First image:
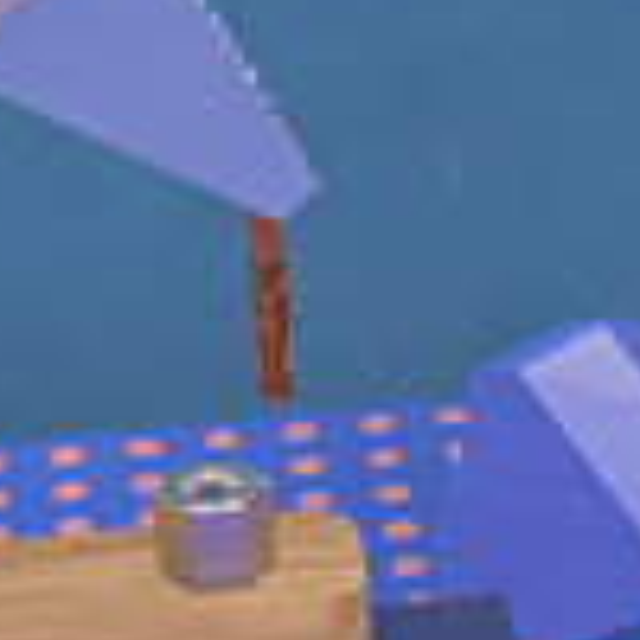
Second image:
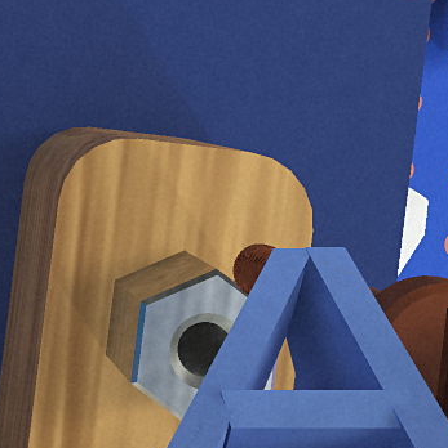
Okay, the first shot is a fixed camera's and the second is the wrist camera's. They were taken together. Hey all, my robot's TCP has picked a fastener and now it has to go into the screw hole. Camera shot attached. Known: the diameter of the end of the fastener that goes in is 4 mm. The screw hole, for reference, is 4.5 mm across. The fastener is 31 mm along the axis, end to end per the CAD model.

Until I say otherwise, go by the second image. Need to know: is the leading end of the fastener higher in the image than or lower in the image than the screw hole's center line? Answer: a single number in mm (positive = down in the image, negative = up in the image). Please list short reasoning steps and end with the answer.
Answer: Leading end at (259, 269), screw hole at (208, 351)
Gap along the axis ≈ 9.8 mm
Pushed straight in, it lands at (220, 250)
Its miss has a component of 101.2 px up in the image
Scale that way ≈ 12.37 px/mm
Offset = 101.2 / 12.37 = 8.2 mm
Final answer: -8.2

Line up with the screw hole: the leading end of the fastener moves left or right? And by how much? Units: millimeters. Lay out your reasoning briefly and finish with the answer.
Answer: Leading end at (259, 269), screw hole at (208, 351)
Gap along the axis ≈ 9.8 mm
Pushed straight in, it lands at (220, 250)
Its miss has a component of 12.2 px right
Scale that way ≈ 12.37 px/mm
Offset = 12.2 / 12.37 = 1.0 mm
Final answer: left, 1.0 mm

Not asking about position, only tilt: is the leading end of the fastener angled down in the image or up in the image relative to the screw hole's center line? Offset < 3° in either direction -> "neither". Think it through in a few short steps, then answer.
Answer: Leading end at (259, 269)
20 mm back along its center line: (365, 321)
If it were straight, that would be at (370, 325)
The difference has a component of 4.6 px up in the image
At about 17.53 px/mm, that's 4.6 / 17.53 = 0.3 mm
Its rear end leans asin(0.3 / 20) = 1° that way, so its leading end points down in the image
Final answer: neither

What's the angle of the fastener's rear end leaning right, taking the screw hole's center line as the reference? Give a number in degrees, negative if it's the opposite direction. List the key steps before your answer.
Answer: Leading end at (259, 269)
20 mm back along its center line: (365, 321)
If it were straight, that would be at (370, 325)
The difference has a component of 5.3 px left
At about 17.49 px/mm, that's 5.3 / 17.49 = 0.3 mm
Its rear end leans asin(0.3 / 20) = 1° that way, so its leading end points right
Final answer: -1
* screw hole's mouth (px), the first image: (210, 483)
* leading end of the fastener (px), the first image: (277, 395)
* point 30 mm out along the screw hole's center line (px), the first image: (186, 234)
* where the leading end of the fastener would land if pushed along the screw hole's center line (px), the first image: (284, 475)

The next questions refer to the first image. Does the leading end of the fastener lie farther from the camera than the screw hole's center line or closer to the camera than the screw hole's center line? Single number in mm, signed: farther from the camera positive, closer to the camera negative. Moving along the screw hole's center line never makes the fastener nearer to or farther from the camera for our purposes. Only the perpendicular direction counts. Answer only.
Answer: +0.3

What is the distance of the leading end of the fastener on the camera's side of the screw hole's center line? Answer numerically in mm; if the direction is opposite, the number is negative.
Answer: -0.3

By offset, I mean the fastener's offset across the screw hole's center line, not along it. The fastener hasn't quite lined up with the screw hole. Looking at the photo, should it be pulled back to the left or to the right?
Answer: It should be pulled back to the left.

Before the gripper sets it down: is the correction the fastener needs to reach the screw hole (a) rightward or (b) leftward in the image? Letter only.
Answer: b
